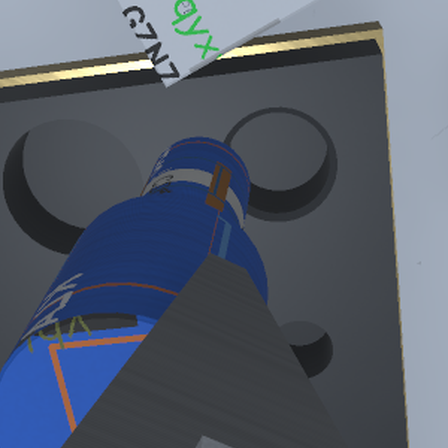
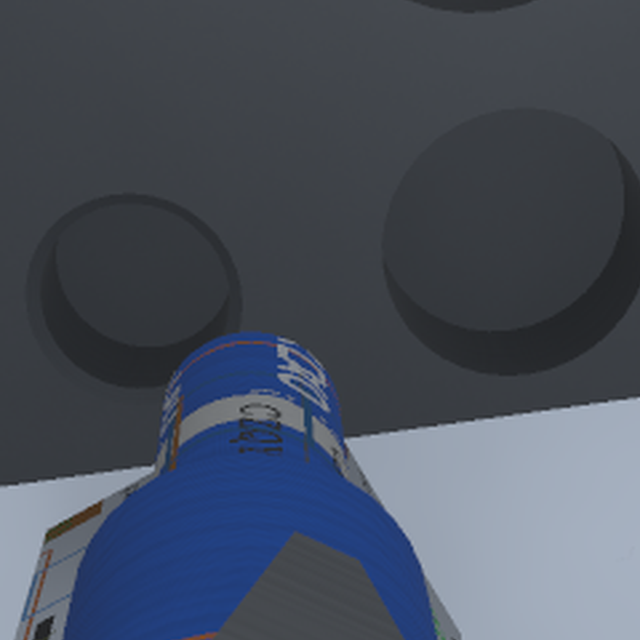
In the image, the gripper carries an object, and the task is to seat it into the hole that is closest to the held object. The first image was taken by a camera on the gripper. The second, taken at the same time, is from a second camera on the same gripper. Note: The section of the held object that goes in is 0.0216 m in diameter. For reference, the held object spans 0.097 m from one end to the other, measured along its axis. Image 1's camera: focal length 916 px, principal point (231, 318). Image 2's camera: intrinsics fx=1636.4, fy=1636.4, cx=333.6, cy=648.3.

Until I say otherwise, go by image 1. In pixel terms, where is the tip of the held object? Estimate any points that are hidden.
(201, 182)
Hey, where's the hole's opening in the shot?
(277, 166)
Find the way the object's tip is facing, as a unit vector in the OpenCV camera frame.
[0.07, -0.45, 0.89]
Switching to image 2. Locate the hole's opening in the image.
(134, 302)
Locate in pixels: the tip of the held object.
(251, 411)
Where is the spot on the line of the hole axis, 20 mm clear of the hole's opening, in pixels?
(121, 350)
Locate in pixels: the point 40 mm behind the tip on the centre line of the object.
(251, 550)
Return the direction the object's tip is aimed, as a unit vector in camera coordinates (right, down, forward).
[-0.04, -0.48, 0.88]
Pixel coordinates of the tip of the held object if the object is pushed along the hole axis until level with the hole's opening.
(255, 336)
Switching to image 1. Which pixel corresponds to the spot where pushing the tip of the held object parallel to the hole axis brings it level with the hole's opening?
(211, 145)
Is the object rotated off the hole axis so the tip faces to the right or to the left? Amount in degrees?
Right, 0.9°
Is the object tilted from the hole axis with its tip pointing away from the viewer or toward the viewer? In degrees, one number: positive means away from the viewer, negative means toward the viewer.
-0.5
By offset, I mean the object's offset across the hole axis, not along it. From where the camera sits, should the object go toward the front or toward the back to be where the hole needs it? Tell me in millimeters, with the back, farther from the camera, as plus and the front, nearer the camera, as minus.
+2.6 mm
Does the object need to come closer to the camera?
No.
